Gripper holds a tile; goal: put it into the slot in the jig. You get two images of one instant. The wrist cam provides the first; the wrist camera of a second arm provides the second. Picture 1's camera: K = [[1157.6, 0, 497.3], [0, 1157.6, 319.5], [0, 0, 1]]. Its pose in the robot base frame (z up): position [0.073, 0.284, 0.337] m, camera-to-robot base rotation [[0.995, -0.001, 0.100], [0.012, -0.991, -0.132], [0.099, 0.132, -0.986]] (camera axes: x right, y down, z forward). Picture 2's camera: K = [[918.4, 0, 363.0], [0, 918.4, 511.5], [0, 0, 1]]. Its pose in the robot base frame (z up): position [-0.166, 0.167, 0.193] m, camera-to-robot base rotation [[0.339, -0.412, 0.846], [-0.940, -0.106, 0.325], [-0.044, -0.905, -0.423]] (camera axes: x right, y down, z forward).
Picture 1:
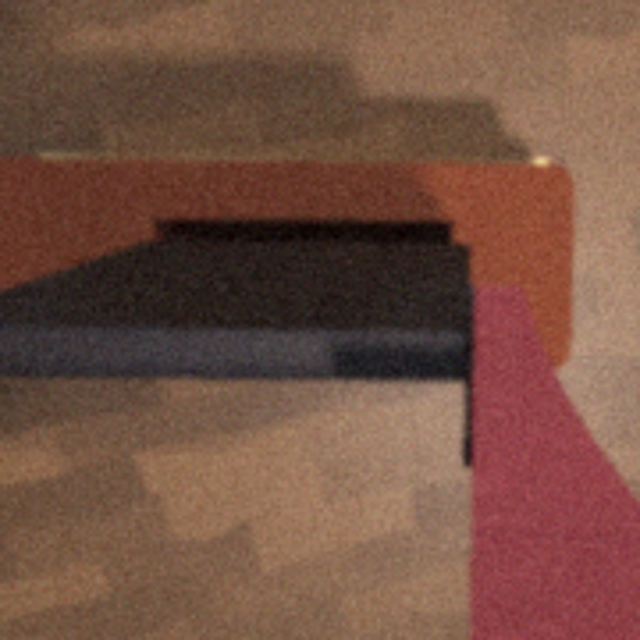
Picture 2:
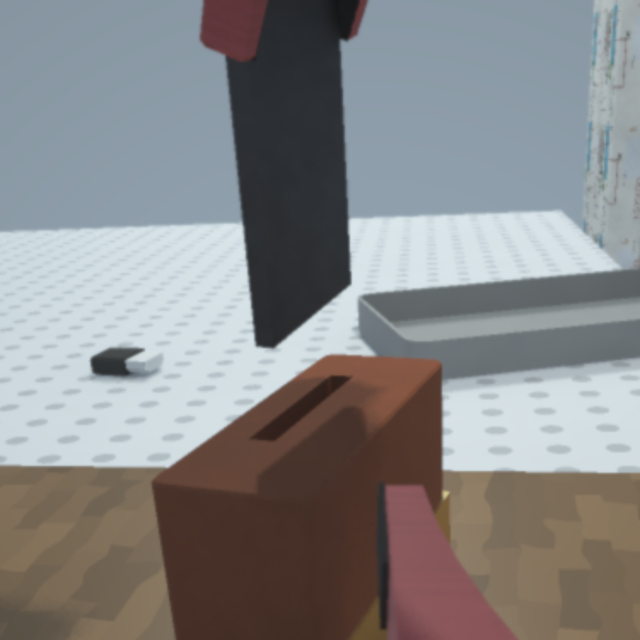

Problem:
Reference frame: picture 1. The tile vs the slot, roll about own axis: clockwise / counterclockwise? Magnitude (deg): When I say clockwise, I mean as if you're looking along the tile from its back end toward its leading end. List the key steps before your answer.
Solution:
Across its leading end, its midline runs from [309, 241] to [310, 271]
Matched to the slot, that would run from [309, 241] to [310, 271]
So it's rolled about 0°
Answer: 0 degrees
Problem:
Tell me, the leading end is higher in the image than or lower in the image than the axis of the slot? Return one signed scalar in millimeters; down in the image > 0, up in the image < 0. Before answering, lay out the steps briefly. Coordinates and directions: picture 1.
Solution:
Leading end at [309, 256], slot at [305, 238]
Gap along the axis ≈ 25.3 mm
Pushed straight in, it lands at [317, 246]
Its miss has a component of 8.2 px down in the image
Scale that way ≈ 5.2 px/mm
Offset = 8.2 / 5.2 = 1.6 mm
Answer: 1.6
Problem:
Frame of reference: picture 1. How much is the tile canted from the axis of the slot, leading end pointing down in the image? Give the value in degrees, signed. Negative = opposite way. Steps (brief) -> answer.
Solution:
Leading end at [309, 256]
50 mm back along its center line: [253, 300]
If it were straight, that would be at [286, 287]
The difference has a component of 13.0 px down in the image
At about 7.74 px/mm, that's 13.0 / 7.74 = 1.7 mm
Its back end leans asin(1.7 / 50) = 2° that way, so its leading end points up in the image
Answer: -2
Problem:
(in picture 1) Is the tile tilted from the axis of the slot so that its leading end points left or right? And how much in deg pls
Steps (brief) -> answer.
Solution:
Leading end at [309, 256]
50 mm back along its center line: [253, 300]
If it were straight, that would be at [286, 287]
The difference has a component of 33.3 px left
At about 7.9 px/mm, that's 33.3 / 7.9 = 4.2 mm
Its back end leans asin(4.2 / 50) = 5° that way, so its leading end points right
Answer: right, 5 degrees
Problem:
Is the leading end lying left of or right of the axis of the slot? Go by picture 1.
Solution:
right
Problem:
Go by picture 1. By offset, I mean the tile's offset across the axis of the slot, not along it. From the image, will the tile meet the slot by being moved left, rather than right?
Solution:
Yes
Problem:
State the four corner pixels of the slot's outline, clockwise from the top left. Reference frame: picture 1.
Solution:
[152, 217], [454, 220], [453, 258], [153, 256]
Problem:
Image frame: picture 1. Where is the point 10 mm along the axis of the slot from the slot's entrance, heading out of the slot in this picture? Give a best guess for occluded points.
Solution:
[301, 241]
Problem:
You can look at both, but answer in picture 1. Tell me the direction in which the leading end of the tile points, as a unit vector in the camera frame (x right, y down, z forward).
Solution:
[-0.01, -0.17, 0.99]
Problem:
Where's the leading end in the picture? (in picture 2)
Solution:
[307, 313]
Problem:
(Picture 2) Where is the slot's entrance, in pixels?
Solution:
[305, 404]
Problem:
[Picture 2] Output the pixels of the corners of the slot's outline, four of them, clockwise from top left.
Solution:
[248, 439], [330, 374], [353, 376], [274, 441]
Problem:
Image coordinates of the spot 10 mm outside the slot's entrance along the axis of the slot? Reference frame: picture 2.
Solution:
[303, 370]
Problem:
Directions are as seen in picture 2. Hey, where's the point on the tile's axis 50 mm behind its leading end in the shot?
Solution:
[293, 113]
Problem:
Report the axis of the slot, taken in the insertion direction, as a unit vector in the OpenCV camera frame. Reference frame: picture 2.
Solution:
[0.04, 0.90, 0.42]
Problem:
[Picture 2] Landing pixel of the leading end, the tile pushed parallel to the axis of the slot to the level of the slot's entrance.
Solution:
[313, 402]
